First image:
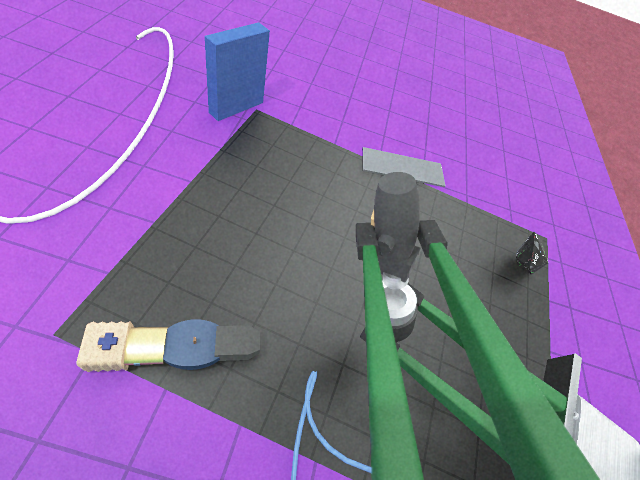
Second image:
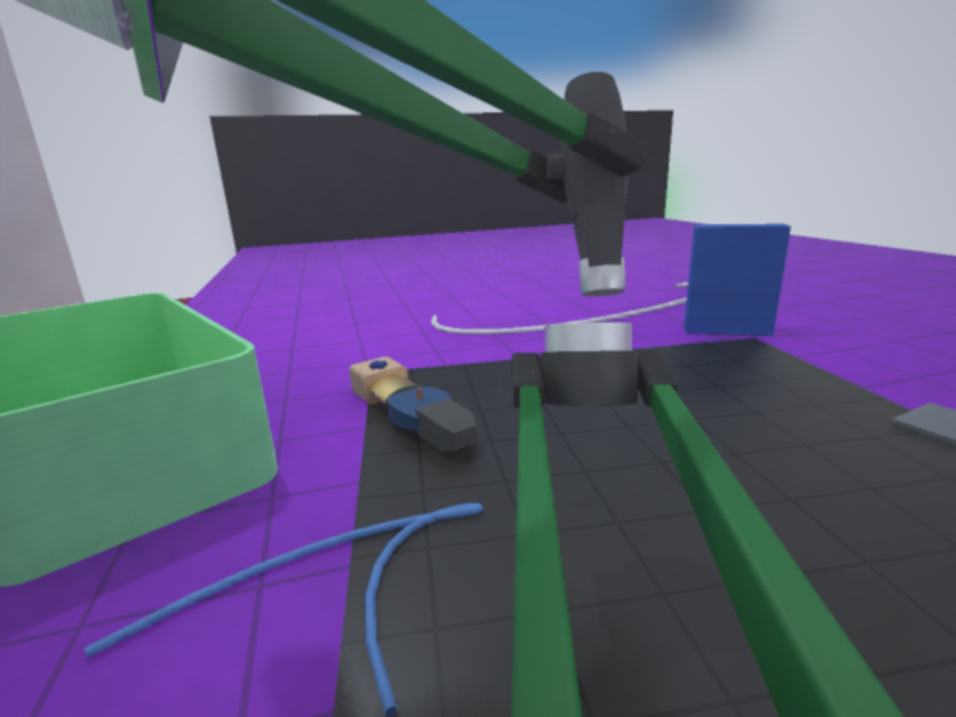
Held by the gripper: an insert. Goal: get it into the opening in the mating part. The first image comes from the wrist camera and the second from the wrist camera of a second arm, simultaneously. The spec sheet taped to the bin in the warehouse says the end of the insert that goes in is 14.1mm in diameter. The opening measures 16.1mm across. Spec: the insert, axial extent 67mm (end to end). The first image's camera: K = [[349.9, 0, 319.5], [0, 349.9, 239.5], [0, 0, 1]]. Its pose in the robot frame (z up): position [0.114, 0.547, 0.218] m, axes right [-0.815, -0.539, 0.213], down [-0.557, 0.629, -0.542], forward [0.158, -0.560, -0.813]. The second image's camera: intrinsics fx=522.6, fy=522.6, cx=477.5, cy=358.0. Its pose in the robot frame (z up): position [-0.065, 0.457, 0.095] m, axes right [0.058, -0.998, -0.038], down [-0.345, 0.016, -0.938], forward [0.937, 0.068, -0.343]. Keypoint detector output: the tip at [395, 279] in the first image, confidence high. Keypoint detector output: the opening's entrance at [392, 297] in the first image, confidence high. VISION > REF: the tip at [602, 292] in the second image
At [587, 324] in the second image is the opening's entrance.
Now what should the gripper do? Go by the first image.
Tilt the insert's tail end 4 degrees right, pivoting on its tip. Shift the insert 5.3 mm towards the camera. Then push it straight in.
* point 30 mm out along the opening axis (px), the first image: [396, 263]
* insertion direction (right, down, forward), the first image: [0.07, 0.70, 0.71]
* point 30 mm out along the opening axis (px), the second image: [586, 228]
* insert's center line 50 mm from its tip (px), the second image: [593, 137]
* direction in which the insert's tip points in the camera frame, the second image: [0.05, 1.00, -0.05]
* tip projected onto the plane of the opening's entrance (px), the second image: [603, 324]
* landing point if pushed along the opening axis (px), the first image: [394, 290]
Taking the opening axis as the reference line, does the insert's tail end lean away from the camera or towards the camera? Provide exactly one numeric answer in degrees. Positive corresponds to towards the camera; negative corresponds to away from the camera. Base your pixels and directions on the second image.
-3
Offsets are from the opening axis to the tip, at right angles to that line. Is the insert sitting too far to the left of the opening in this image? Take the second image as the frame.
No
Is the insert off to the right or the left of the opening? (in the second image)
It's off to the right.
